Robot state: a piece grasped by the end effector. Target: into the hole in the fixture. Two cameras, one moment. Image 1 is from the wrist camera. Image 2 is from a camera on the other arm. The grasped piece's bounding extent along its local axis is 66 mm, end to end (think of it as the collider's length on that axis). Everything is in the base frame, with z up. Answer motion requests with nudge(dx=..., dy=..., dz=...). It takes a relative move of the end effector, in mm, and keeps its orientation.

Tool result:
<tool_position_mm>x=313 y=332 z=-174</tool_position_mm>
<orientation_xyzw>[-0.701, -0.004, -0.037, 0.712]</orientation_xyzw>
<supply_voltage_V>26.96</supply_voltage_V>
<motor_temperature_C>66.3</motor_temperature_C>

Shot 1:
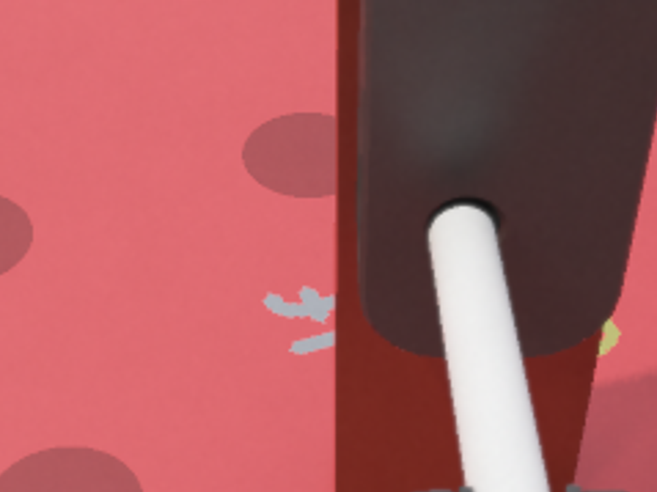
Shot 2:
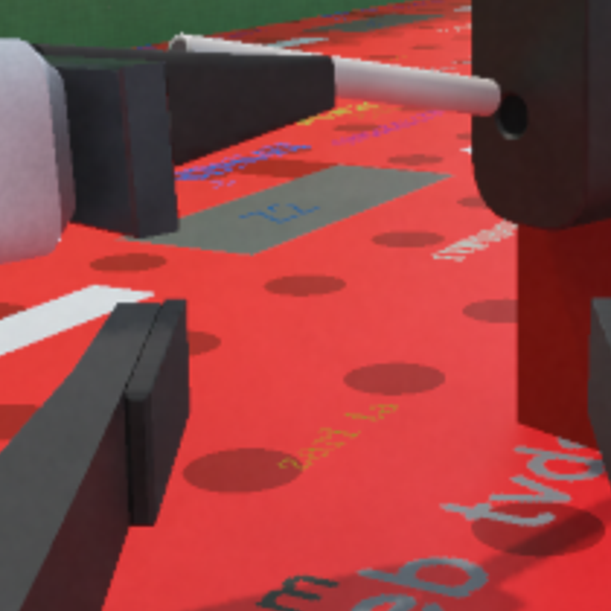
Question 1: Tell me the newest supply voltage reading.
26.96 V
